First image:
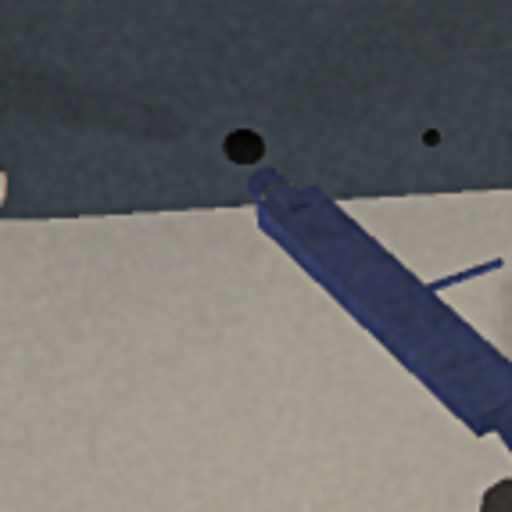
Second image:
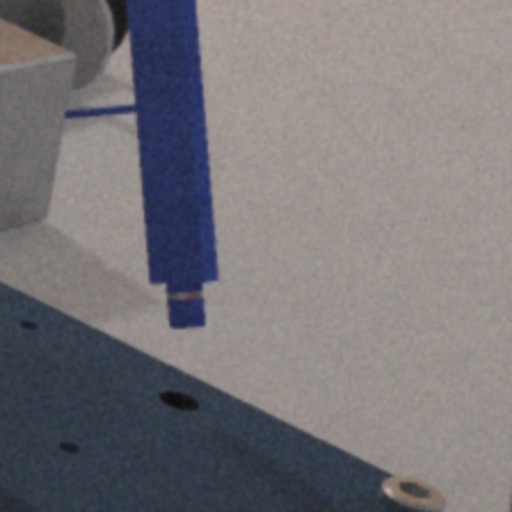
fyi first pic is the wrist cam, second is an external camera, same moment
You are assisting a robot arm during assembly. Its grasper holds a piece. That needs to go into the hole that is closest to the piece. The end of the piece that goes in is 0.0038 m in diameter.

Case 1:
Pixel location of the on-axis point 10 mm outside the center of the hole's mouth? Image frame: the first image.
(254, 194)
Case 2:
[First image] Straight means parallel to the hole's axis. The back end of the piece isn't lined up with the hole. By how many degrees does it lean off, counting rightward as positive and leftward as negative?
+23°
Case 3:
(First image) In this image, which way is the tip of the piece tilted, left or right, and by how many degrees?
Left, 23 degrees
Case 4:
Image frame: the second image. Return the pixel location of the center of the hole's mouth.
(178, 400)
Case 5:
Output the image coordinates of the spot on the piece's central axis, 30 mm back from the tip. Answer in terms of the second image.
(164, 37)
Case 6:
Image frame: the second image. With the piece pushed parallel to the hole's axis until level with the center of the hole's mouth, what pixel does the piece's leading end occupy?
(169, 397)
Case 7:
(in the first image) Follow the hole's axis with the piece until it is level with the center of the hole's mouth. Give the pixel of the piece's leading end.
(253, 144)
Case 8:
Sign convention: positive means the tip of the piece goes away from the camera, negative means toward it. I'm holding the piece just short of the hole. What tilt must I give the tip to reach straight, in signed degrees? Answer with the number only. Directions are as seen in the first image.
7
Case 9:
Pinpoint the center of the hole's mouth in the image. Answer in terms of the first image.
(244, 147)
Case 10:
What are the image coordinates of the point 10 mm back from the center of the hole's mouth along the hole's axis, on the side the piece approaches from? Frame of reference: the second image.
(201, 314)
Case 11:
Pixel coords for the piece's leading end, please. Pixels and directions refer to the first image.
(262, 182)
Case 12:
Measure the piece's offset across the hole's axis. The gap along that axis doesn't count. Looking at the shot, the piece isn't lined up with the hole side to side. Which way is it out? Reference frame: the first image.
Right
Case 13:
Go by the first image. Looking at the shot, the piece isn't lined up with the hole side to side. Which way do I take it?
Left
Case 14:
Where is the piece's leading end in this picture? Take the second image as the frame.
(187, 326)
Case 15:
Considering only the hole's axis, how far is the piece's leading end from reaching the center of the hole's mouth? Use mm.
8.2 mm
